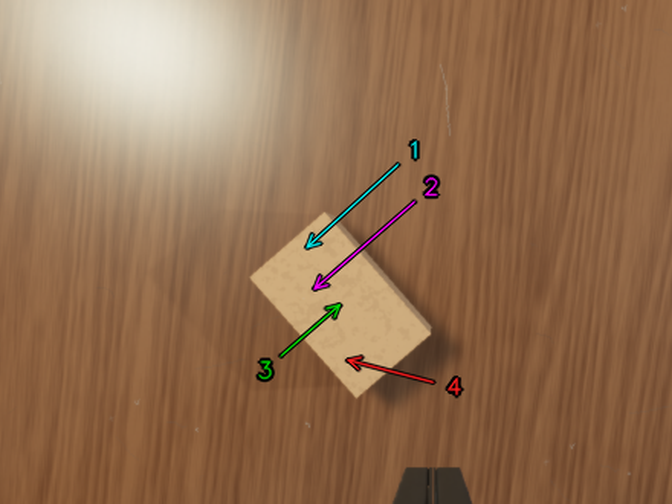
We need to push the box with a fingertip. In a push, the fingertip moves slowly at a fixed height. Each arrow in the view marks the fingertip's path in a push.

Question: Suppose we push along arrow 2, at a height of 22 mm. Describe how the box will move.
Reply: It slides, and turns counterclockwise by about 35° (seen from above).
